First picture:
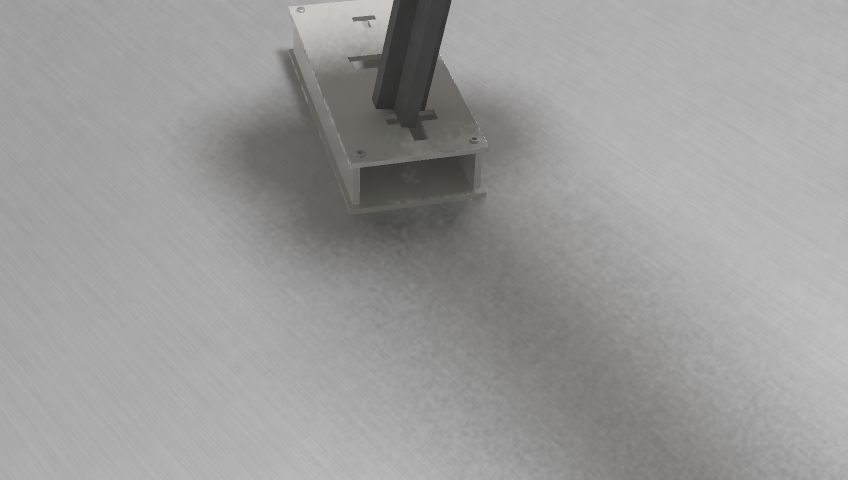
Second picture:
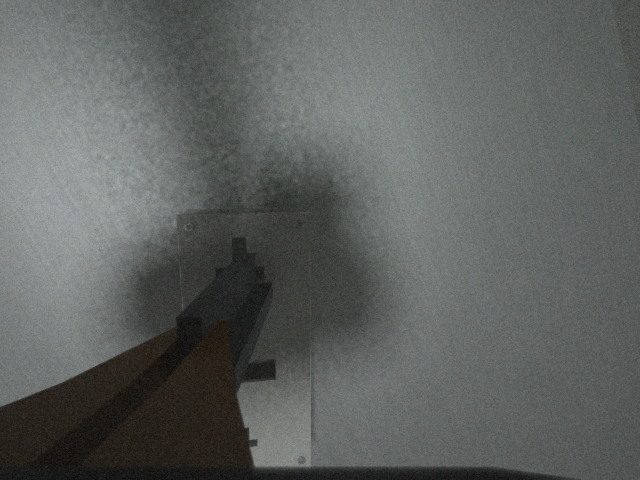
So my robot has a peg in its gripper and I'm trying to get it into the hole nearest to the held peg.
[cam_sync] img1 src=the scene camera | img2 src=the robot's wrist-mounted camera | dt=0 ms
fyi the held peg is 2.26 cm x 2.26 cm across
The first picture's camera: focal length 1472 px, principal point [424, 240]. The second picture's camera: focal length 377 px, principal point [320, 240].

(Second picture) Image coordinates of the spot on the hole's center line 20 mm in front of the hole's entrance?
[238, 271]
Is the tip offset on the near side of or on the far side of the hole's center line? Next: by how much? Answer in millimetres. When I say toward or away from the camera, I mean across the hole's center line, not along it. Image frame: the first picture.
5.7 mm to the far side
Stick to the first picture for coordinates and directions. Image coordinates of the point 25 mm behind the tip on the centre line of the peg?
[413, 64]
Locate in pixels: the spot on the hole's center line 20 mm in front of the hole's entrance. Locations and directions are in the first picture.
[416, 86]
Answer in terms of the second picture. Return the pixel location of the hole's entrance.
[239, 261]
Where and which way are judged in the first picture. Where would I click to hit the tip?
[402, 114]
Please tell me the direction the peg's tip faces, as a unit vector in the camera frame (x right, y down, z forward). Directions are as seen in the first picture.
[-0.21, 0.80, 0.56]
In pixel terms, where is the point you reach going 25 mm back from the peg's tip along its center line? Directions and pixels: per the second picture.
[237, 292]
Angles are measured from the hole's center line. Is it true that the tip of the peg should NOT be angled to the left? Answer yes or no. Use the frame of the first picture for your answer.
yes
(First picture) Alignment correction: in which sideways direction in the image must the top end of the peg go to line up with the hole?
Left
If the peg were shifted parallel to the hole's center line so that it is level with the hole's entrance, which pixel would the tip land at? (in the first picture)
[402, 118]
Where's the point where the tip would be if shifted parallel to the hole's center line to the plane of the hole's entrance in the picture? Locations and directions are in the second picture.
[248, 274]
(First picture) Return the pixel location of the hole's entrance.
[415, 125]
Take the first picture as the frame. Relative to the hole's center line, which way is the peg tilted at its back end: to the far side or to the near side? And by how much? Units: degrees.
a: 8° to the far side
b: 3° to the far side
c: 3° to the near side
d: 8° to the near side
b
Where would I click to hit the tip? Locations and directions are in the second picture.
[248, 276]
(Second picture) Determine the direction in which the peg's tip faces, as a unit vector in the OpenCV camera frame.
[0.00, -0.17, 0.99]
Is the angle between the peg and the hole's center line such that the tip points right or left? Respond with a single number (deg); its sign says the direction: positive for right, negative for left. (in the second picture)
+10
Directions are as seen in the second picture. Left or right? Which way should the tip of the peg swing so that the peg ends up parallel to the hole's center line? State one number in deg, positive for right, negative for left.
-10
